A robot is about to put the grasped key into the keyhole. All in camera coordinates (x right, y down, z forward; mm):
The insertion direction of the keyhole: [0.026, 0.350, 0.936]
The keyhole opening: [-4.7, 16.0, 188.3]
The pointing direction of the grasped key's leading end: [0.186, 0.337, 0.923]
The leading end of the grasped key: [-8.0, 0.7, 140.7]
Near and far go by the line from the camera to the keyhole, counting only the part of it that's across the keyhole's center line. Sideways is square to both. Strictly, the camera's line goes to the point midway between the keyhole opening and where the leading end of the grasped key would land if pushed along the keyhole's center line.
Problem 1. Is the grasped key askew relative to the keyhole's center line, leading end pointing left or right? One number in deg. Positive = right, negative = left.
9
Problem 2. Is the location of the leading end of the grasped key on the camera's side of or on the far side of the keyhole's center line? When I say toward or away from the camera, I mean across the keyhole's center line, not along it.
camera's side
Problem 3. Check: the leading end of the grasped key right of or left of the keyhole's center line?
left
